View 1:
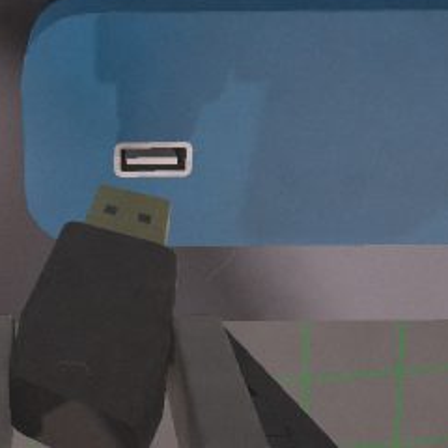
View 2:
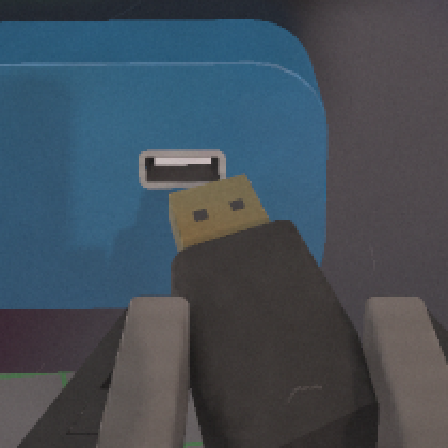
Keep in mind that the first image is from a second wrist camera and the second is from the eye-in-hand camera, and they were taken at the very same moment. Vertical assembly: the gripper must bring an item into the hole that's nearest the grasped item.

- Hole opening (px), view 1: [153, 159]
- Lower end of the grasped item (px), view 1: [134, 202]
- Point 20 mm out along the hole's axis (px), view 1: [183, 244]
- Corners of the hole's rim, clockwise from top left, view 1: [120, 148], [186, 147], [185, 170], [120, 171]
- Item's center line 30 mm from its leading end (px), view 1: [79, 394]
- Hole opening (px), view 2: [182, 169]
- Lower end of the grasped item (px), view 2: [207, 195]
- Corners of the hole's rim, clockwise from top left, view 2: [144, 156], [218, 156], [219, 181], [146, 182]
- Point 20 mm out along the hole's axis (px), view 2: [162, 279]
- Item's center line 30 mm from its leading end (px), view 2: [298, 424]
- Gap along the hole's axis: 8.6 mm
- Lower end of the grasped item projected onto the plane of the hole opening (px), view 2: [211, 156]
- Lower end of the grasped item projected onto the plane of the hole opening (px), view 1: [126, 170]
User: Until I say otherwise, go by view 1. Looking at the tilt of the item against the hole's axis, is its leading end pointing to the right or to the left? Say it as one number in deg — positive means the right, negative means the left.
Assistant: 19
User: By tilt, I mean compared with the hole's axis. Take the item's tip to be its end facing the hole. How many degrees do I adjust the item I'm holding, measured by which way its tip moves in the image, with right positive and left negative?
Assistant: -19°
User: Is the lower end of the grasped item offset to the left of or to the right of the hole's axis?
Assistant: Left
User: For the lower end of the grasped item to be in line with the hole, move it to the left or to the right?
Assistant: Right
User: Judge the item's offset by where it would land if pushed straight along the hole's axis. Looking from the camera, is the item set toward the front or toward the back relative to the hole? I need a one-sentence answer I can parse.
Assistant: It is set toward the back.
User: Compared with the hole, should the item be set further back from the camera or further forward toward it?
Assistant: Further forward
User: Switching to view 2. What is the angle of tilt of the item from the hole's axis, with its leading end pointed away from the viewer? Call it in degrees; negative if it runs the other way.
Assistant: 3
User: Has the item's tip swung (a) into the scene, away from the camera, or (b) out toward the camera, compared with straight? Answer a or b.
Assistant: a
